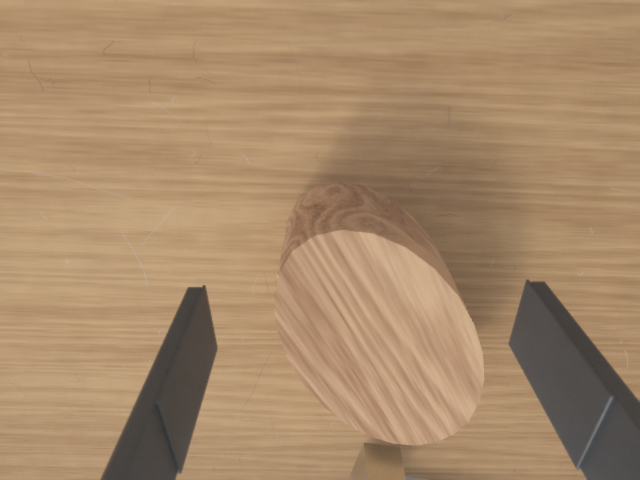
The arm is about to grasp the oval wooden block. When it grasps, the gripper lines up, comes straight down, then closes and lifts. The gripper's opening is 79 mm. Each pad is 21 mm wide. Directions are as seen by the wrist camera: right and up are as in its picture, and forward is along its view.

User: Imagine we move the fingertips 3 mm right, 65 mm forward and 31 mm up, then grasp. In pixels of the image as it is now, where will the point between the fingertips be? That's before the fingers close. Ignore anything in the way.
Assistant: [354, 212]

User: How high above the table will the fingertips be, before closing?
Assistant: 17 mm

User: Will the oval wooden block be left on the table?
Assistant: Yes.
